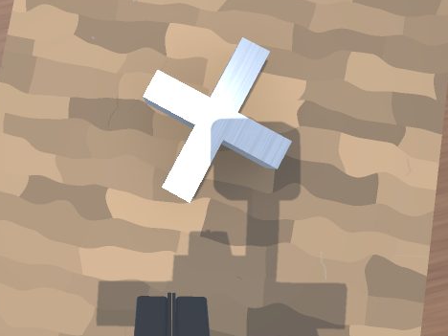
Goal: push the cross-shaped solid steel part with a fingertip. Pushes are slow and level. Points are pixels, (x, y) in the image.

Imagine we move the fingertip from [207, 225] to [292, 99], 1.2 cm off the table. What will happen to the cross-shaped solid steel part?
It slides, and turns counterclockwise by about 45° (seen from above).

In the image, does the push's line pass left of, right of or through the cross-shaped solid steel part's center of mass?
Right of it

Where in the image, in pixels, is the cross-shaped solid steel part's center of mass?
[213, 120]
